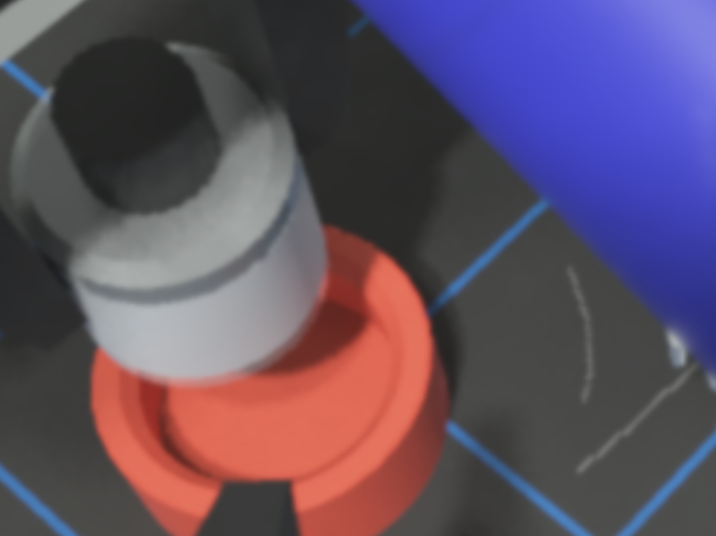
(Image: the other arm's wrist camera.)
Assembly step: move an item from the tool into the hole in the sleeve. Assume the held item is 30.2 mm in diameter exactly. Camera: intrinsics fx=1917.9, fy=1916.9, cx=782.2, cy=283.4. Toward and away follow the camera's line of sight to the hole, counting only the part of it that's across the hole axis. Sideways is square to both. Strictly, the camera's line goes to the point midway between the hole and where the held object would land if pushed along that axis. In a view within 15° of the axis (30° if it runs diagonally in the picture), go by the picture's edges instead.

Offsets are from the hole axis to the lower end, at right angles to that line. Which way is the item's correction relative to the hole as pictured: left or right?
Right
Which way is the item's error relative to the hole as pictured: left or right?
Left
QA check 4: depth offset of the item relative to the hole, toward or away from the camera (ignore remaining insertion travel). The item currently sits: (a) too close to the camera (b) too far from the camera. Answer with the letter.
b
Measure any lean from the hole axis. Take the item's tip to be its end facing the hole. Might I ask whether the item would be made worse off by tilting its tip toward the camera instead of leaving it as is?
No
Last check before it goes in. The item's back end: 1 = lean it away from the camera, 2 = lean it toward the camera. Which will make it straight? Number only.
1
